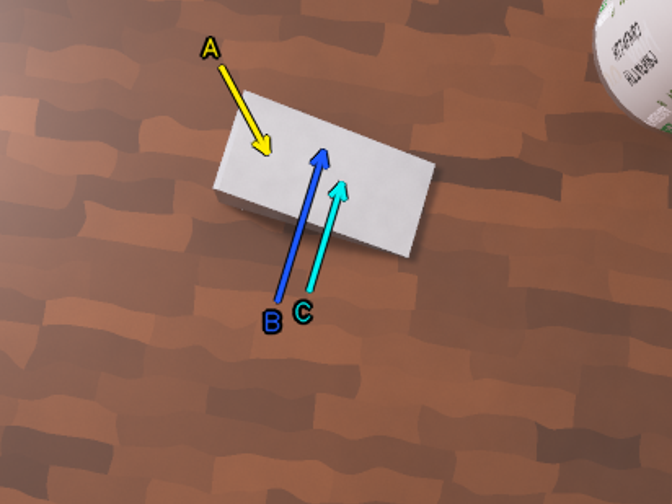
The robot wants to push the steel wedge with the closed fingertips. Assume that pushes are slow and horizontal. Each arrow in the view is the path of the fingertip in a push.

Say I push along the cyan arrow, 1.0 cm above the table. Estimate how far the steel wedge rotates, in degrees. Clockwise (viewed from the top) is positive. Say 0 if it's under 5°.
-34
